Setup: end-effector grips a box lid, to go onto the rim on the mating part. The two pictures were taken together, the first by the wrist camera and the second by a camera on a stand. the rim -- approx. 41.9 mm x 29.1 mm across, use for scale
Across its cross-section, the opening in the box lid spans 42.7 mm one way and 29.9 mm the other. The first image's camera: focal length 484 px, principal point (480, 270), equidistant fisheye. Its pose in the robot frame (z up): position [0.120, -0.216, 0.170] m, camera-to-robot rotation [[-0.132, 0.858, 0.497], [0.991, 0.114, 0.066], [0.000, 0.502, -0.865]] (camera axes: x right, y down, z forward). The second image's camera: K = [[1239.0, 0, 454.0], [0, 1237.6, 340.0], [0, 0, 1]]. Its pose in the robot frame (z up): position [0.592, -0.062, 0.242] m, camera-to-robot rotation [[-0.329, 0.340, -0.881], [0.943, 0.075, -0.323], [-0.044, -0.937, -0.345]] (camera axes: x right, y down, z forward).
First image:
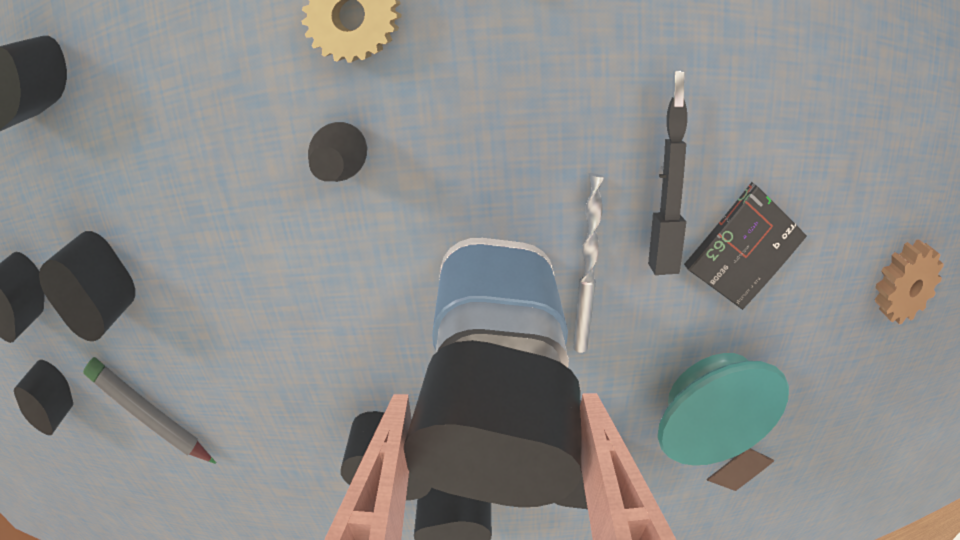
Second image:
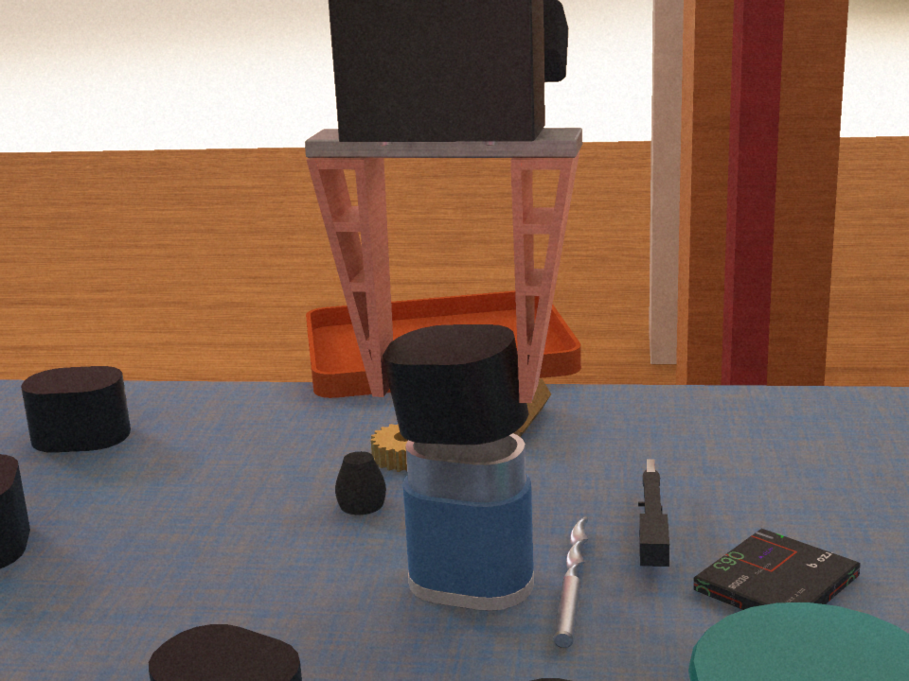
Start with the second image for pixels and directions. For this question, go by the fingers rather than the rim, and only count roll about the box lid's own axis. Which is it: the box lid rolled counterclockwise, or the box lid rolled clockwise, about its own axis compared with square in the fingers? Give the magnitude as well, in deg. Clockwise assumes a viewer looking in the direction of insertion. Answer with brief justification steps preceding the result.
Across its leading end, its midline runs from (405, 420) to (524, 423)
Square in the fingers, that would run from (401, 426) to (528, 417)
So it's rolled about 12° clockwise
So: 12° clockwise
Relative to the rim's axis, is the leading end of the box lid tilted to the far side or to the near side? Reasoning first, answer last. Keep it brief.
Leading end at (463, 422)
20 mm back along its center line: (453, 370)
If it were straight, that would be at (461, 368)
The difference has a component of 0.6 px to the near side
At about 1.07 px/mm, that's 0.6 / 1.07 = 0.6 mm
Its rear end leans asin(0.6 / 20) = 2° that way, so its leading end points to the far side
So: Far side
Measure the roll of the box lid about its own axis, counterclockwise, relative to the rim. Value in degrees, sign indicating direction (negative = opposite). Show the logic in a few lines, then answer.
Across its leading end, its midline runs from (405, 420) to (524, 423)
Matched to the rim, that would run from (403, 423) to (526, 420)
So it's rolled about 5° clockwise
So: -5
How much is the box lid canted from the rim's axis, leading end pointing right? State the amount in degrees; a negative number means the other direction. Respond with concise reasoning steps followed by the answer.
Leading end at (463, 422)
20 mm back along its center line: (453, 370)
If it were straight, that would be at (461, 368)
The difference has a component of 8.3 px left
At about 2.91 px/mm, that's 8.3 / 2.91 = 2.9 mm
Its rear end leans asin(2.9 / 20) = 8° that way, so its leading end points right
So: 8
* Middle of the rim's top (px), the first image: (501, 368)
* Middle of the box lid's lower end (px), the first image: (502, 387)
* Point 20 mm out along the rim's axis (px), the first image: (504, 415)
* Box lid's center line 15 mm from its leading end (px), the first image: (497, 426)
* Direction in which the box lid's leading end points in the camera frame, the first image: [0.13, -0.55, 0.83]
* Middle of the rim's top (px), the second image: (465, 444)
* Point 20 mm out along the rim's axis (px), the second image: (462, 392)
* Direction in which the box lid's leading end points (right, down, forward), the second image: [0.18, 0.91, 0.37]
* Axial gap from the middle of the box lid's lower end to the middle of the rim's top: 8.7 mm
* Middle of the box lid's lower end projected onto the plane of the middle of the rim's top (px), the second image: (464, 444)
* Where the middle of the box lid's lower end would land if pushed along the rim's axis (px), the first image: (501, 368)
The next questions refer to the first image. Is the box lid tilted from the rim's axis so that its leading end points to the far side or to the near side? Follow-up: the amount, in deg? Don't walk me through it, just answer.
3° to the near side
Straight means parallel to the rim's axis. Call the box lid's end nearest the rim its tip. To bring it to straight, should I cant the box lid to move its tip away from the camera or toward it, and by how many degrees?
Tip away from the camera, 3°
